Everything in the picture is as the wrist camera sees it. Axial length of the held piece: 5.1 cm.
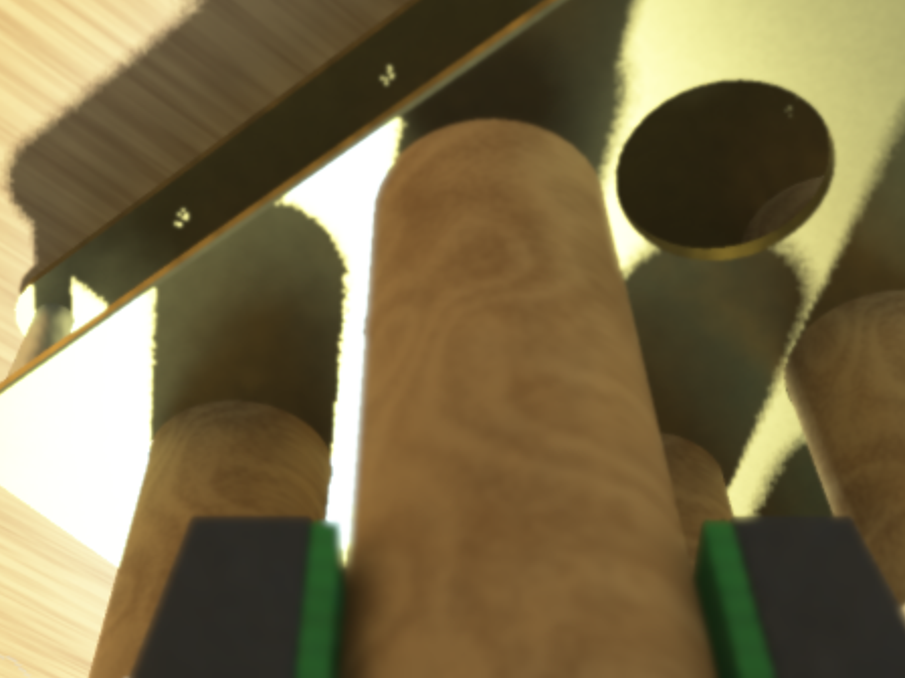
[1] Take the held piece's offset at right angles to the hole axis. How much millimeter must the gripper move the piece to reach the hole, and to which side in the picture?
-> 21.7 mm to the right
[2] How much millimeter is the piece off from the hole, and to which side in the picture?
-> 21.7 mm to the left
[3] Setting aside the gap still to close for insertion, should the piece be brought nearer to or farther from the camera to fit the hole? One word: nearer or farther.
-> farther
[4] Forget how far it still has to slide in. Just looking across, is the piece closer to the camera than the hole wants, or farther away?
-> closer
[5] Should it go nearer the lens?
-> No
